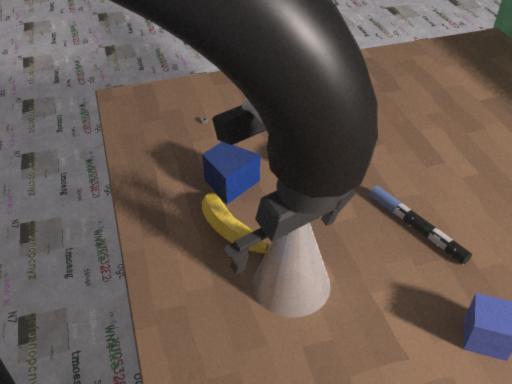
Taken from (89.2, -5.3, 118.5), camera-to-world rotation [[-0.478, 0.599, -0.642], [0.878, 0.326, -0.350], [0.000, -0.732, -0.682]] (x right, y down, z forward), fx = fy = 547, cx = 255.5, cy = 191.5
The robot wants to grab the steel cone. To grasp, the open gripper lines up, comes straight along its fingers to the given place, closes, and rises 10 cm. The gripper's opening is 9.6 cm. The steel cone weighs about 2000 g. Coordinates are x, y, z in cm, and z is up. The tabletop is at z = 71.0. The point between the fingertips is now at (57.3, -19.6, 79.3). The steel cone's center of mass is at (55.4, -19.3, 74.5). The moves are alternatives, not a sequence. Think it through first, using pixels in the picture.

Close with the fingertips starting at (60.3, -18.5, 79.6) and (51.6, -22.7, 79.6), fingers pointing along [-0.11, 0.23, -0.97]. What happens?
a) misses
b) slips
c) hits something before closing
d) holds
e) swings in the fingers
Open fingertips: (280, 267) and (281, 195)
Their height above the table: 8.6 cm
Way in: clear.
The fingers overlap it by 0.9 cm from their tips.
They meet a corner or a slope.
That's too steep for friction to hold.
Answer: b

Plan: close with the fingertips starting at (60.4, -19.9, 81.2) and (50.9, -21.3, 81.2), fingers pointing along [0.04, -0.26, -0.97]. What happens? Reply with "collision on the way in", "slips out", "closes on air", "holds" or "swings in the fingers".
Open fingertips: (266, 251) and (297, 183)
Their height above the table: 10.2 cm
Way in: clear.
The fingers overlap it by 2.9 cm from their tips.
They meet a corner or a slope.
That's too steep for friction to hold.
Answer: slips out
